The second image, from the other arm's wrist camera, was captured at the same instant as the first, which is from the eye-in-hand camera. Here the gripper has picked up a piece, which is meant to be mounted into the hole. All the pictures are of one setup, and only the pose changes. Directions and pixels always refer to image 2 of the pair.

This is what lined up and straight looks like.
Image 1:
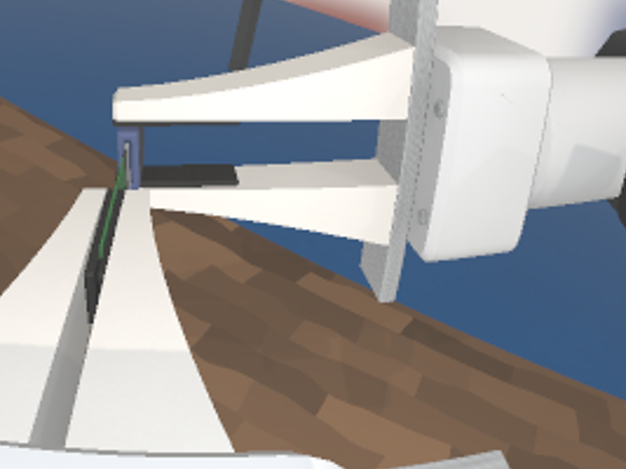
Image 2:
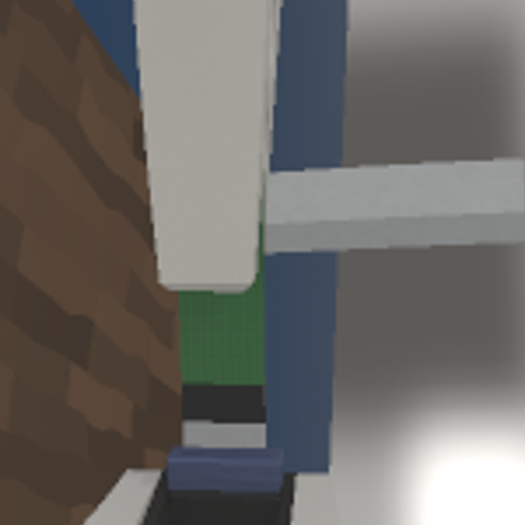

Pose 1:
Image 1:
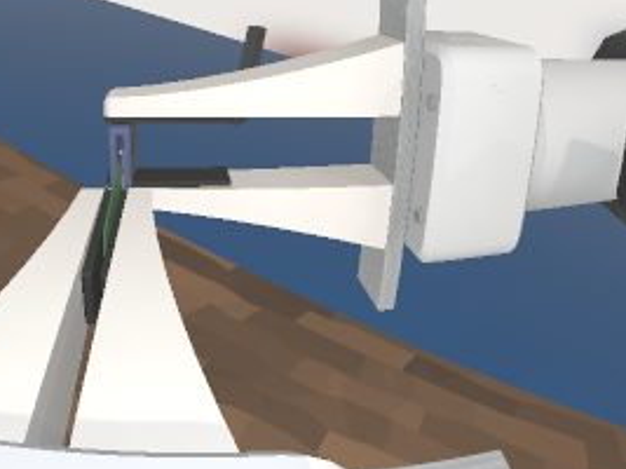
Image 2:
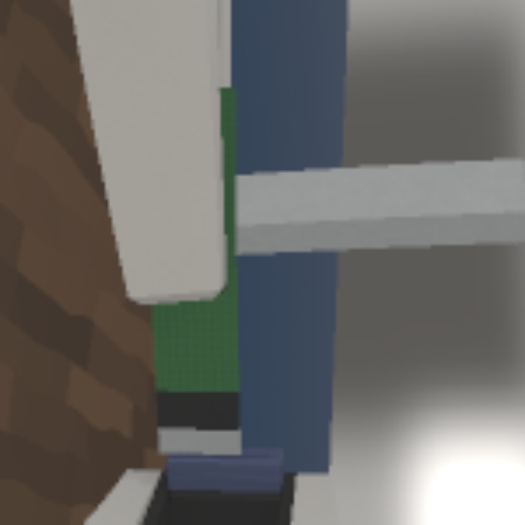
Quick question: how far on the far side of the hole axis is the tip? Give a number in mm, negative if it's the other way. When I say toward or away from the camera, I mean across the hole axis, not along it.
0
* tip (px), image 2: (200, 452)

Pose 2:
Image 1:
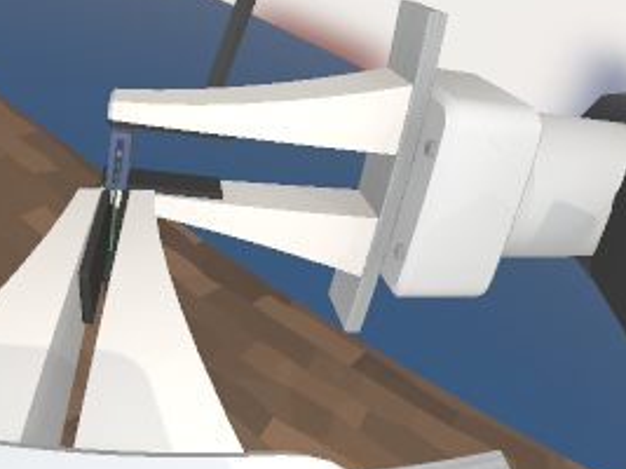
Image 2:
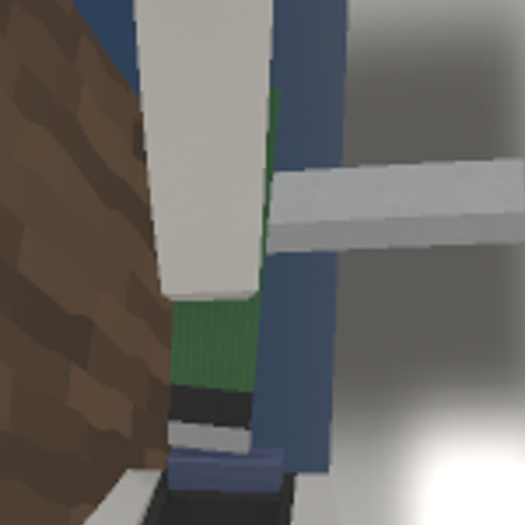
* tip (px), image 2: (208, 448)
